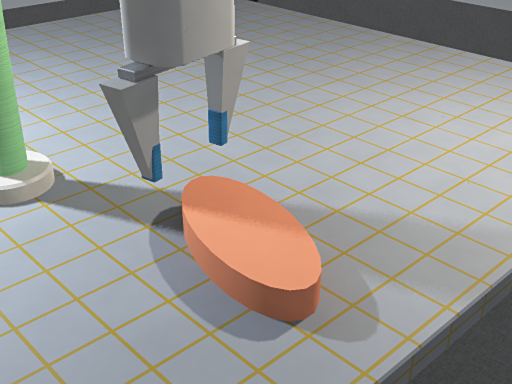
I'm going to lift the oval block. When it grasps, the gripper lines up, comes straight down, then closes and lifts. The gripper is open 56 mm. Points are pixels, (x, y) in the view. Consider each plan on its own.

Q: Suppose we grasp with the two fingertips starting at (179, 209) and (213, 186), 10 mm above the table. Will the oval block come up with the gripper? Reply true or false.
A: false

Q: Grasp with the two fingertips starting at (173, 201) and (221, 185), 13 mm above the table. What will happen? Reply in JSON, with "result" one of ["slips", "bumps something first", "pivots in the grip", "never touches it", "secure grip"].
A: {"result": "slips"}

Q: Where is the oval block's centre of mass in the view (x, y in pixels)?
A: (245, 238)
